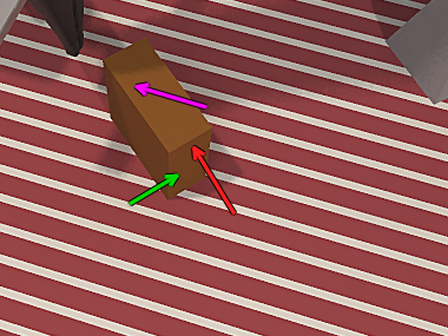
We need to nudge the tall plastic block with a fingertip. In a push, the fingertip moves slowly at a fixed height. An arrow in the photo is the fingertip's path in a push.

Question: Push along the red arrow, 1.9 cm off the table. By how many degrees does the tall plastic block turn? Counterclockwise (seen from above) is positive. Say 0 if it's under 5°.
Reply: 14
